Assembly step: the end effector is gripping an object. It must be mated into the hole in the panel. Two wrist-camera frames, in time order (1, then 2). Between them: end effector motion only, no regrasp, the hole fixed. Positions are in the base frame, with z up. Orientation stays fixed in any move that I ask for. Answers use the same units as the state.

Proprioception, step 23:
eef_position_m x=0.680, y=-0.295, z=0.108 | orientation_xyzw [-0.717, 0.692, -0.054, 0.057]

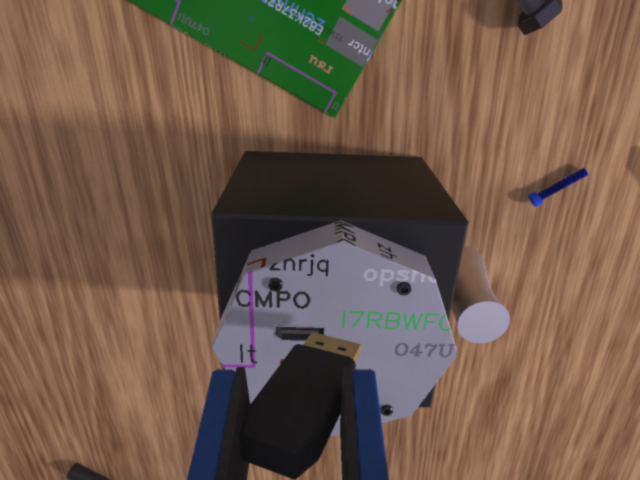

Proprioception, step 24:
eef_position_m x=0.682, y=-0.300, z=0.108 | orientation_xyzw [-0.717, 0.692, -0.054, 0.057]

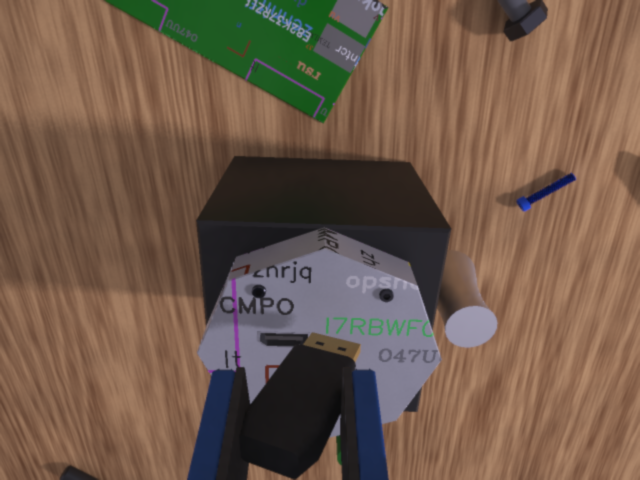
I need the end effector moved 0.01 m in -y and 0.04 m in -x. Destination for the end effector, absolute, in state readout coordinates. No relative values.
x=0.642, y=-0.310, z=0.108
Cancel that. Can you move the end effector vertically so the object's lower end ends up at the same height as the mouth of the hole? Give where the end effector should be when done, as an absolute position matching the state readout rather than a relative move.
x=0.682, y=-0.300, z=0.100
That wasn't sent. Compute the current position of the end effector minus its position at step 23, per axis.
x=0.002, y=-0.005, z=0.000
